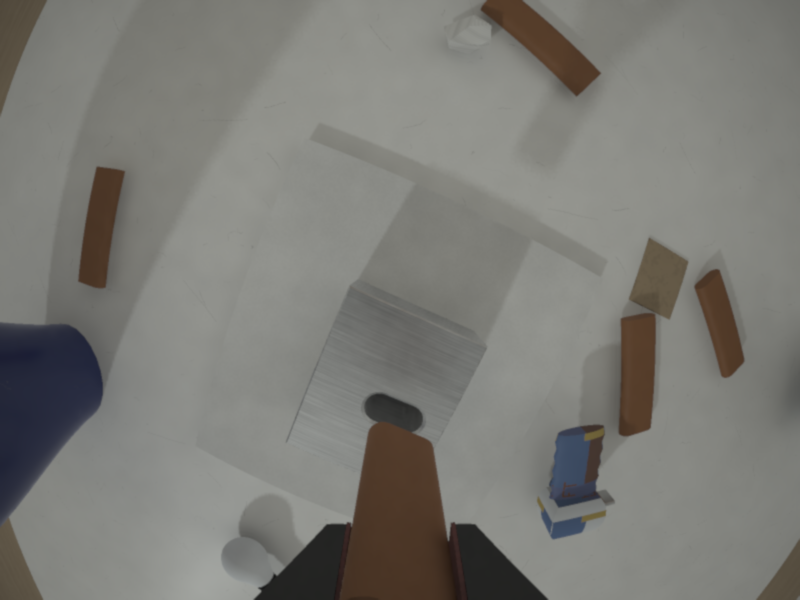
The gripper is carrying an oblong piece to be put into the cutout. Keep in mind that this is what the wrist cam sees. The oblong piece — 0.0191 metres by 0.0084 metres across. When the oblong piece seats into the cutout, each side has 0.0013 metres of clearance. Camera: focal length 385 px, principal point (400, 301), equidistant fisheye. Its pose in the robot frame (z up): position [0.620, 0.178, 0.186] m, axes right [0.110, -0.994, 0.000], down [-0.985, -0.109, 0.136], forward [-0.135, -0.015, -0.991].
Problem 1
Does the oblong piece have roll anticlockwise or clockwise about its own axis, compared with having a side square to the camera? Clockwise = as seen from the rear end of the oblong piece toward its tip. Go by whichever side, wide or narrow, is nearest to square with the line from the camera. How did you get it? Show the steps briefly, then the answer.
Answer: Across its tip, its midline runs from (369, 429) to (431, 455)
Square to the camera, that would run from (366, 442) to (435, 442)
So it's rolled about 25° clockwise
Final answer: clockwise
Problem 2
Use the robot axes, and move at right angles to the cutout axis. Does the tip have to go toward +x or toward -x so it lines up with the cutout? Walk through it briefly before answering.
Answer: Move to the right ≈ -2.4 mm, along [0.09, -1.00, 0.00]
Move away from the viewer ≈ 4.9 mm, along [-1.00, -0.09, 0.00]
x: -2.4 × 0.09 + 4.9 × -1.0 = -5.1 mm
Final answer: -x
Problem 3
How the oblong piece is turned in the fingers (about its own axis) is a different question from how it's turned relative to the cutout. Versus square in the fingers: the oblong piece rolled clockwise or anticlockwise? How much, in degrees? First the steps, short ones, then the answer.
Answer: Across its tip, its midline runs from (369, 429) to (431, 455)
Square in the fingers, that would run from (366, 442) to (435, 442)
So it's rolled about 25° clockwise
Final answer: clockwise, 25°
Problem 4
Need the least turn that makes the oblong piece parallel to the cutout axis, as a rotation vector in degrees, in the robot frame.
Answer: [0, 0, 0]
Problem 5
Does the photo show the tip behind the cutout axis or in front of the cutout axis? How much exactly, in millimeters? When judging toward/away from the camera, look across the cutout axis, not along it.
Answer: in front, 4.9 mm
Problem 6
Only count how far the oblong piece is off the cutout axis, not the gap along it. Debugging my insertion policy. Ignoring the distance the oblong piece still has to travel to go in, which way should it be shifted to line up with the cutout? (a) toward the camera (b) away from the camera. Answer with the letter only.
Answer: b
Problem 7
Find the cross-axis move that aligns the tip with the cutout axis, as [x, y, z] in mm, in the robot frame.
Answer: [-5.1, 1.9, 0.0]
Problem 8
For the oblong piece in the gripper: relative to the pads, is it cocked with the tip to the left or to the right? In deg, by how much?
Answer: 0°
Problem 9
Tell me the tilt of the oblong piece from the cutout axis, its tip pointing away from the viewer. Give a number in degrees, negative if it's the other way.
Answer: 0
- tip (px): (400, 442)
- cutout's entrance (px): (393, 414)
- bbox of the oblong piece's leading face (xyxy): [367, 422, 433, 462]
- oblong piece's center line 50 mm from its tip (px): (400, 581)
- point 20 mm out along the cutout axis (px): (392, 442)
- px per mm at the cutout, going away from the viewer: 2.6
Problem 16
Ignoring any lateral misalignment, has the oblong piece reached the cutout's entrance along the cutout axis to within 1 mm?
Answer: no
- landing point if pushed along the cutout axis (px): (400, 402)
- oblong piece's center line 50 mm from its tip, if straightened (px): (400, 581)
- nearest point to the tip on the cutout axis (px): (391, 457)
